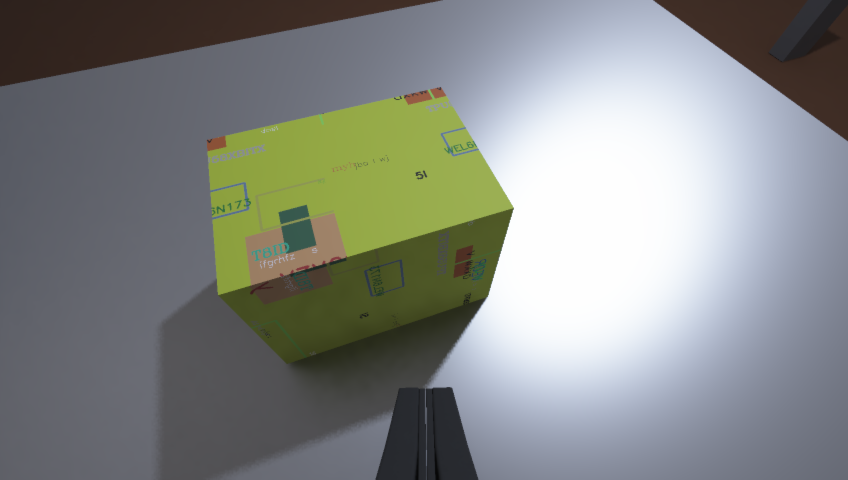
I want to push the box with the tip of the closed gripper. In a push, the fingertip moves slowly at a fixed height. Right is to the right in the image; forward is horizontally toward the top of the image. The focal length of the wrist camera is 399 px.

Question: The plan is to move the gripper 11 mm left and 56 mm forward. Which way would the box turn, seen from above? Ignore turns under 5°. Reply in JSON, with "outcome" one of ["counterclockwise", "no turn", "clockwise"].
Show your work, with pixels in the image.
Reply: The push goes from [426, 423] to [396, 257].
In the image, it goes mostly up.
The center of mass is at [363, 227].
The push's line passes right of the center of mass.
Pushing up, right of the center of mass, turns it counterclockwise.
Answer: {"outcome": "counterclockwise"}

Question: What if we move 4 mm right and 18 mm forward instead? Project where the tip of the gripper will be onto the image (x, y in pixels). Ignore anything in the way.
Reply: [438, 361]

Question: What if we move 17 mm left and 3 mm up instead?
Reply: [367, 421]
